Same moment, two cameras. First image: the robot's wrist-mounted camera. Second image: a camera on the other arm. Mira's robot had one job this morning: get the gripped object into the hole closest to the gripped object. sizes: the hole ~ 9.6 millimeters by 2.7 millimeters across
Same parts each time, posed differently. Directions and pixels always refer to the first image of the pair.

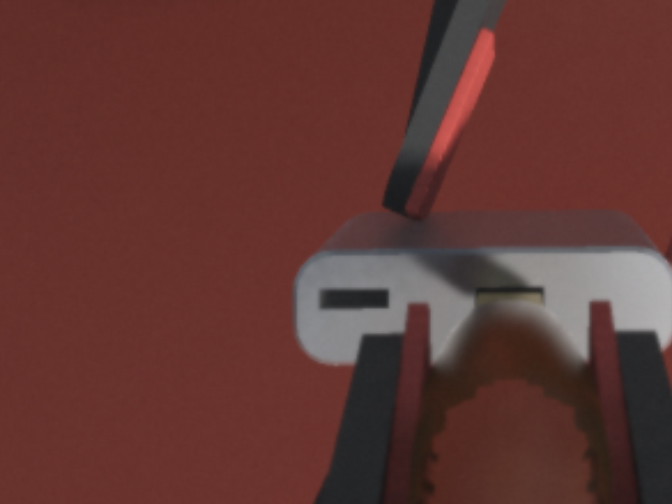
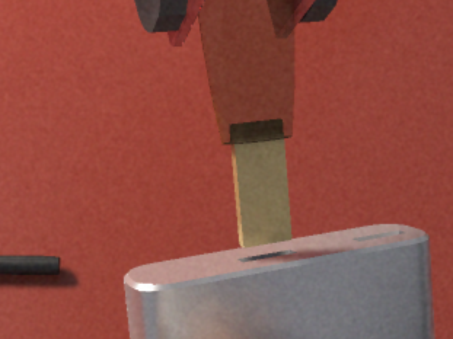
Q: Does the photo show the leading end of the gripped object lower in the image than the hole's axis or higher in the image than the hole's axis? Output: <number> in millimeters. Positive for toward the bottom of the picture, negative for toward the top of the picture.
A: 0.0
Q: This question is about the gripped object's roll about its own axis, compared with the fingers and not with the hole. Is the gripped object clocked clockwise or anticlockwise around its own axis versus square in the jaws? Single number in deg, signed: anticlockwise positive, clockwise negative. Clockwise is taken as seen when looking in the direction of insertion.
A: 0
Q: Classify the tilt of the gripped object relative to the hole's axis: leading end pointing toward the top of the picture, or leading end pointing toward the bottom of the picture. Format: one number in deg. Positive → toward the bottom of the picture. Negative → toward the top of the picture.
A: 0
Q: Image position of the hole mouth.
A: [509, 297]
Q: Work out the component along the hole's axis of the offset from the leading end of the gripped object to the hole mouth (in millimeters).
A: 2.2

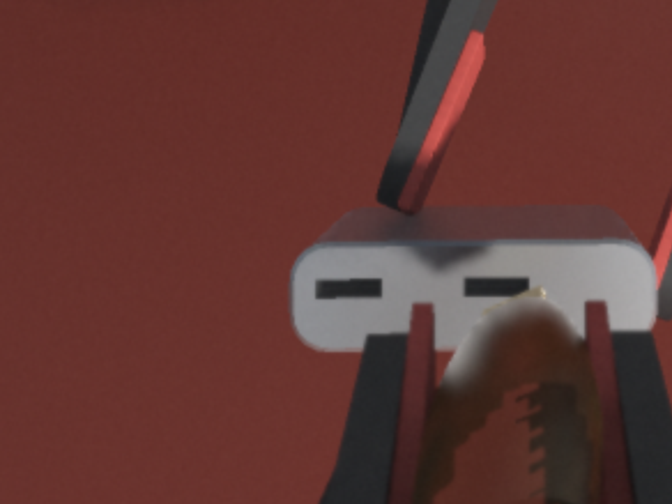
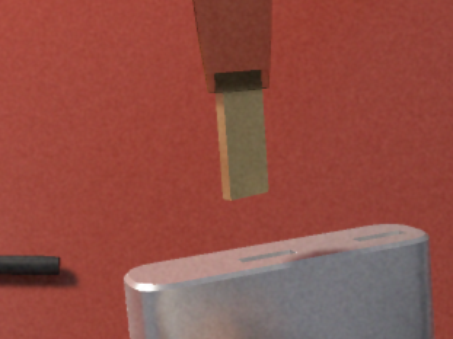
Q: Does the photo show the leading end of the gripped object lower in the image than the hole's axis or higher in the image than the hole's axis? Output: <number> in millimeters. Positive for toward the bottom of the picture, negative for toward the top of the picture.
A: 0.3
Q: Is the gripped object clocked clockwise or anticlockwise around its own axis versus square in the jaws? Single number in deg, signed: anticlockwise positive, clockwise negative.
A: 23
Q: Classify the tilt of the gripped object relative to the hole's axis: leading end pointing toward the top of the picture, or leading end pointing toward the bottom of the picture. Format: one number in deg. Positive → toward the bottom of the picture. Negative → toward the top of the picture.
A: 1
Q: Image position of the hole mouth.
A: [496, 287]
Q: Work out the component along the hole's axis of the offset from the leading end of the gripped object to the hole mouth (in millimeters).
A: 10.4

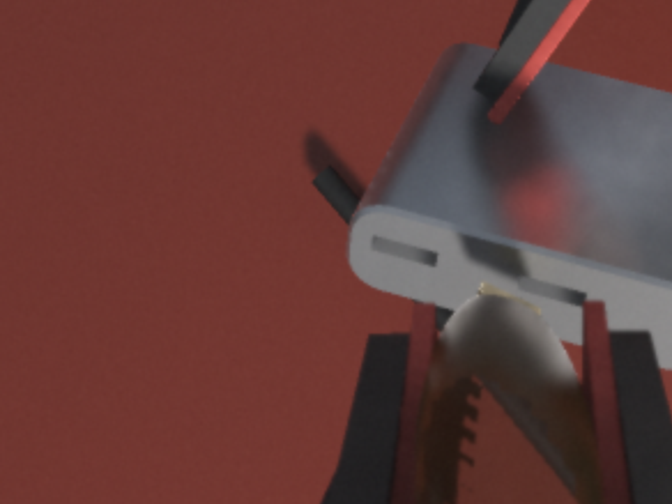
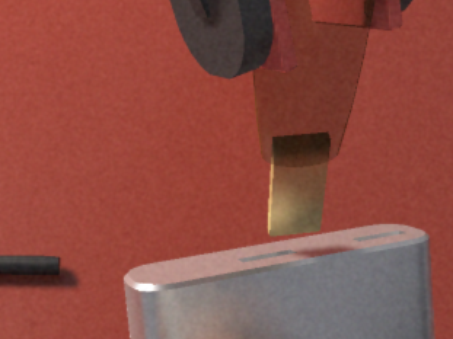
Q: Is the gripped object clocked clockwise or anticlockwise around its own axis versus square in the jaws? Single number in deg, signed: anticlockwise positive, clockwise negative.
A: -25
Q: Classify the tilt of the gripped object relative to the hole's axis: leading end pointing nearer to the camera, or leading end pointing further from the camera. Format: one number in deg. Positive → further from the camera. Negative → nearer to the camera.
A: 35
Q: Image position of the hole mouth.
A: [551, 291]
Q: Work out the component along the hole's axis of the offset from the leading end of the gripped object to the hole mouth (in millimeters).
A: 3.4

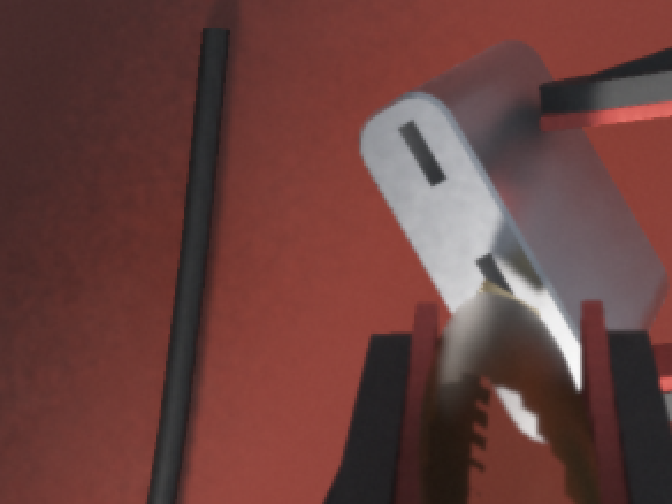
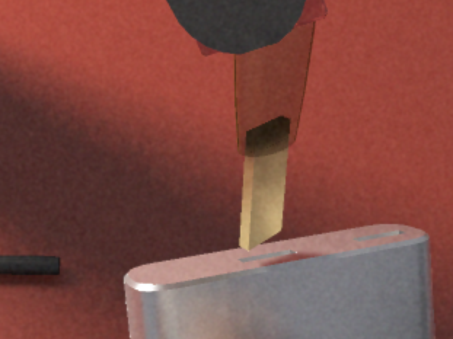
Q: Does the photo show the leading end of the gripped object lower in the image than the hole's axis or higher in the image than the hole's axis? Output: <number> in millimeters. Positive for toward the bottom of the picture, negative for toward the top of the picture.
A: 0.3
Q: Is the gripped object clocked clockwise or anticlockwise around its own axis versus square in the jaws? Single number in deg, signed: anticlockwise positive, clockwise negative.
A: -30
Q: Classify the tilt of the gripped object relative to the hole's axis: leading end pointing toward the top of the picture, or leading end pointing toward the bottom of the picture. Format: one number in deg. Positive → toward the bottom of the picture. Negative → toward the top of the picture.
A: 11
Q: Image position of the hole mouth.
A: [499, 286]
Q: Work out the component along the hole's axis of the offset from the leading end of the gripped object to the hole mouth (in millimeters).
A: 3.5

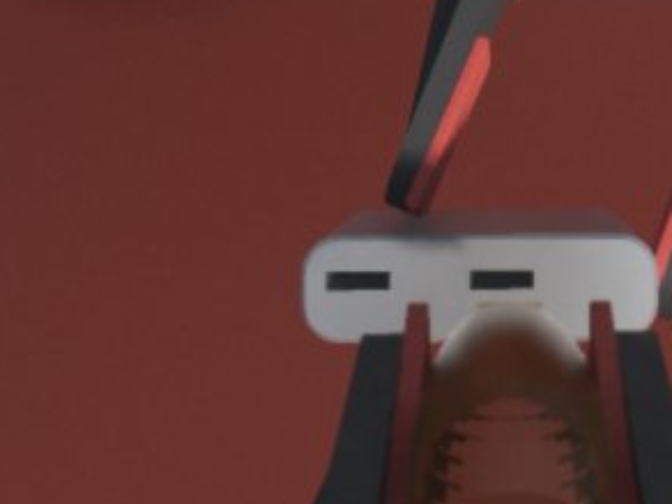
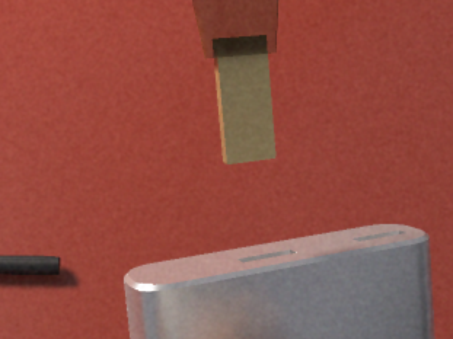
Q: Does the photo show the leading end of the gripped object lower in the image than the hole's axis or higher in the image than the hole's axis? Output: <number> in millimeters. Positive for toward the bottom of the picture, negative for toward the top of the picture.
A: 1.5
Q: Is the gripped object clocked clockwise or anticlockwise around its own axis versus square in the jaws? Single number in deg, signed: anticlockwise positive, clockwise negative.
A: 0
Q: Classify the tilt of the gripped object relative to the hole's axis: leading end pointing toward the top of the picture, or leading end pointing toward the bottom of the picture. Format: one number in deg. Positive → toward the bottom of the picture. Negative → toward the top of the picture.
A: 0
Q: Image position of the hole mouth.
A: [502, 280]
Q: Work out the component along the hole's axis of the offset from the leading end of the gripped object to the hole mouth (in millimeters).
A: 15.8
